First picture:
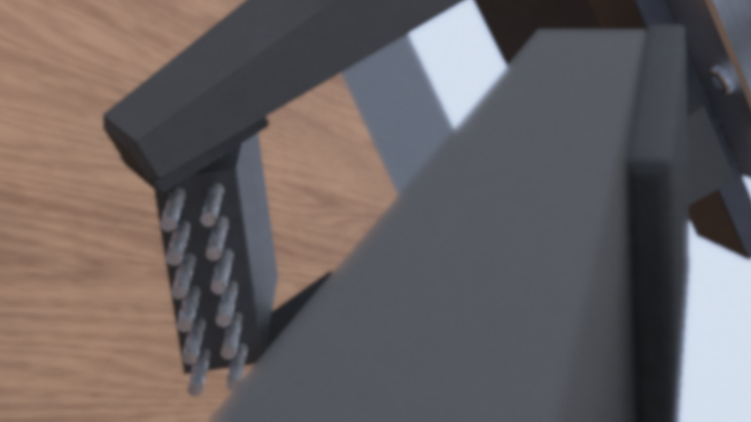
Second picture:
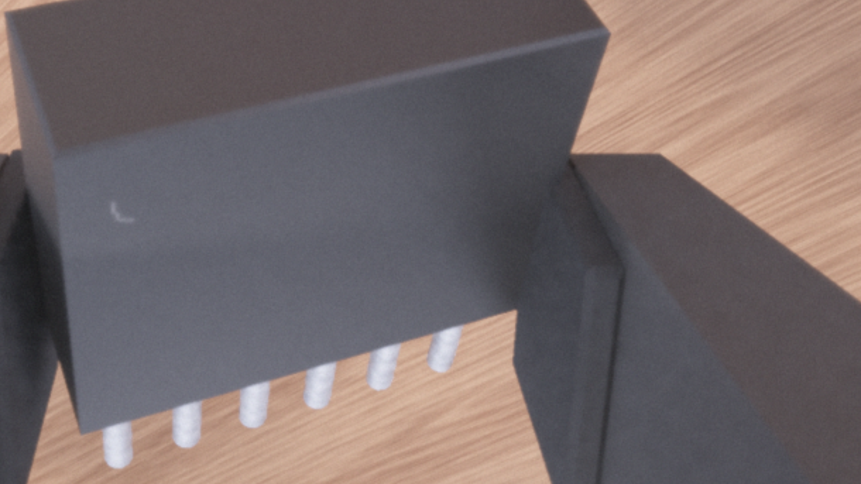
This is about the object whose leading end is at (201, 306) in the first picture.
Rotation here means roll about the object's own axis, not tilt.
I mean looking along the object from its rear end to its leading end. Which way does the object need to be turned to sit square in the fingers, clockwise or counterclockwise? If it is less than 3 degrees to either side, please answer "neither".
Clockwise

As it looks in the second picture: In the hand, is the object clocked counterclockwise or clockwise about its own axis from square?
Counterclockwise

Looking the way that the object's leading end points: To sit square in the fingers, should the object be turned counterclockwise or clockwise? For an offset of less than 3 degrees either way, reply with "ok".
Clockwise
